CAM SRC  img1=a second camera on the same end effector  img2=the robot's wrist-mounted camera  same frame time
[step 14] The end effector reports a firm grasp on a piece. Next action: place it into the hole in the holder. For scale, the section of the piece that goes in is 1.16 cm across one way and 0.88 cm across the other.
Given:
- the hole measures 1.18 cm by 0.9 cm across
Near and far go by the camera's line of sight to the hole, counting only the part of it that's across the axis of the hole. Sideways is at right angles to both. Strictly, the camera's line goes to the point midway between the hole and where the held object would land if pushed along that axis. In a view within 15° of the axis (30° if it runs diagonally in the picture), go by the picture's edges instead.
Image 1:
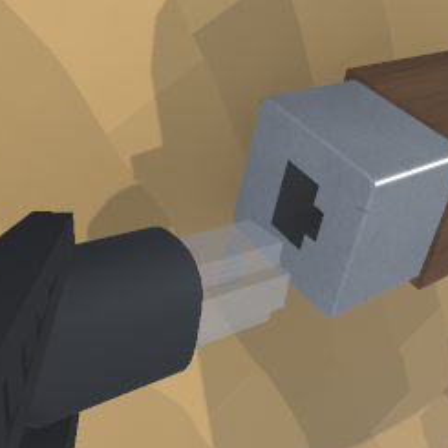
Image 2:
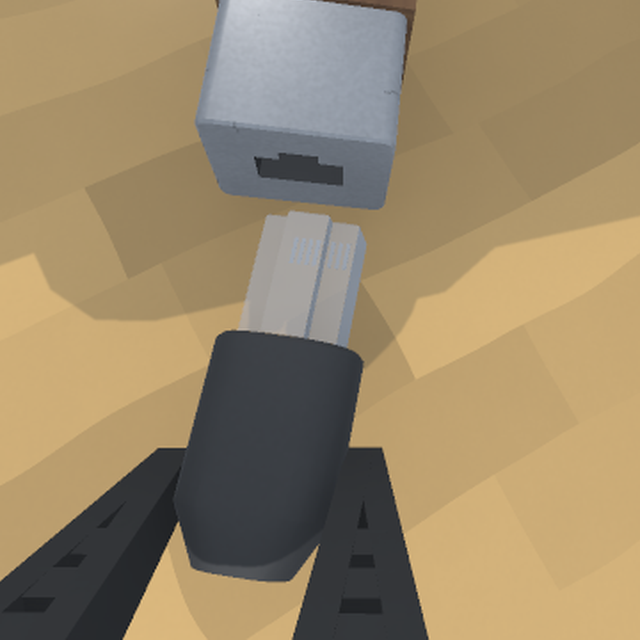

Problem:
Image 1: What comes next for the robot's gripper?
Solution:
Tilt the piece's rear end 3.2 degrees toward the bottom of the picture and 3.7 degrees further from the camera, pivoting on its leading end. Twist it 10.4 degrees clockwise, as seen from its rear end. Move the piece 6.6 mm toward the top of the picture and 0.7 mm further from the camera. Then slide it straight in.
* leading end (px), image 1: (260, 269)
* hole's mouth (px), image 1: (294, 205)
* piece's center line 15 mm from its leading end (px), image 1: (168, 297)
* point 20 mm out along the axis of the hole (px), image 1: (180, 242)
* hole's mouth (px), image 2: (300, 171)
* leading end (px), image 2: (318, 228)
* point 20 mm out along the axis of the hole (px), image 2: (279, 314)
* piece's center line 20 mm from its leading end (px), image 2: (283, 388)
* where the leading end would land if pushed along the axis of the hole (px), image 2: (327, 158)
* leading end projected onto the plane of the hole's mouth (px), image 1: (312, 248)
